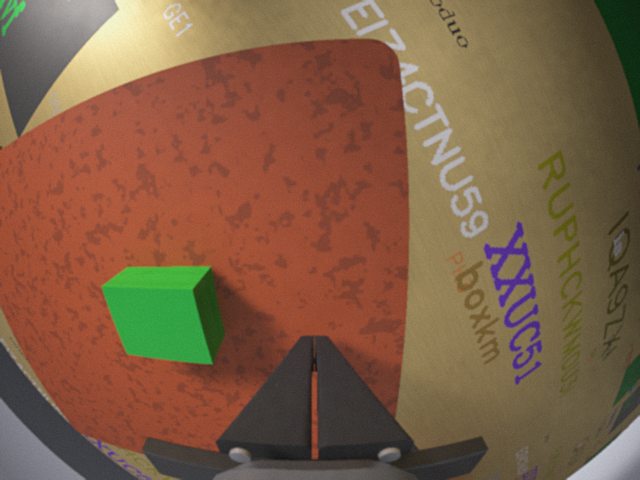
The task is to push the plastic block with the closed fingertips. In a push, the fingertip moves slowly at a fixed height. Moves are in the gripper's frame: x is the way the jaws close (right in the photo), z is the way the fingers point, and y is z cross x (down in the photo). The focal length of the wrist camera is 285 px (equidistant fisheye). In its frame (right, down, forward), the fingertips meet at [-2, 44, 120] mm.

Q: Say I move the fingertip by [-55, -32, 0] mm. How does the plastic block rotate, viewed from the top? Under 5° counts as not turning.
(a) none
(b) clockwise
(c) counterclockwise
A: c

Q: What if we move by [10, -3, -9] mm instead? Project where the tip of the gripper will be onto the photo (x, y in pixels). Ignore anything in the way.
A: [339, 347]

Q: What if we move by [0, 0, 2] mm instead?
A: [314, 336]
